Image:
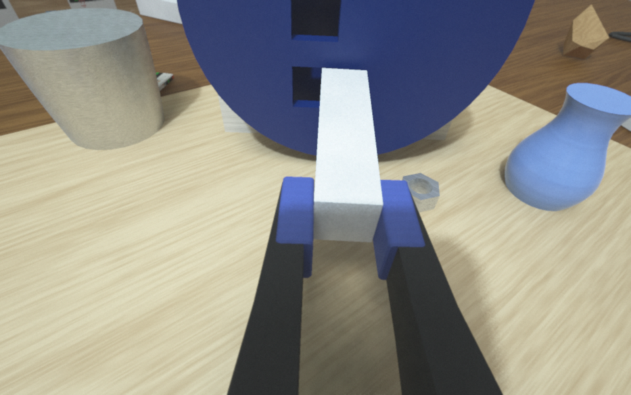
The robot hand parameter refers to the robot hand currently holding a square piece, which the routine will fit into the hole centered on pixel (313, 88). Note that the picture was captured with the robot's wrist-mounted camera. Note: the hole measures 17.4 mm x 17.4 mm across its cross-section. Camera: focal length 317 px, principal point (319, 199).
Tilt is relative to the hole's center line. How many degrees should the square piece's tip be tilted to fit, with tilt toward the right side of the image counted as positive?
-2.2°
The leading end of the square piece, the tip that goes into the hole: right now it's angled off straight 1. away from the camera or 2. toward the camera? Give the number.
2
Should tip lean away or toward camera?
away
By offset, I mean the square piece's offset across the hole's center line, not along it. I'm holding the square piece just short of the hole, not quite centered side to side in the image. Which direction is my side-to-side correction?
Leftward.
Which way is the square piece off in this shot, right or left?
It's off to the right.
